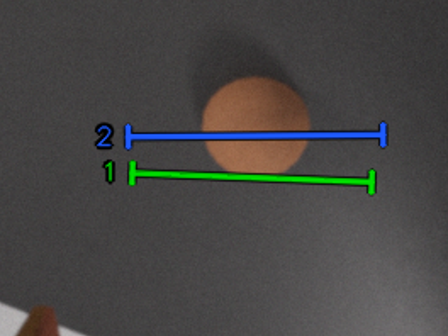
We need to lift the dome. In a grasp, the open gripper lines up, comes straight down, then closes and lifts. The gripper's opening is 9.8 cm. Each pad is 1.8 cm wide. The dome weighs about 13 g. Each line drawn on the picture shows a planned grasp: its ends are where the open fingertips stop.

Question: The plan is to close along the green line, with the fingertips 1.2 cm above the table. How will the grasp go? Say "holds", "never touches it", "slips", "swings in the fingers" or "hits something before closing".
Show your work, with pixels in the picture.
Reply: Open fingertips: [132, 173] and [371, 182]
Way in: clear.
The fingers overlap it by 0.8 cm from their tips.
They meet a corner or a slope.
That's too steep for friction to hold.
Answer: slips
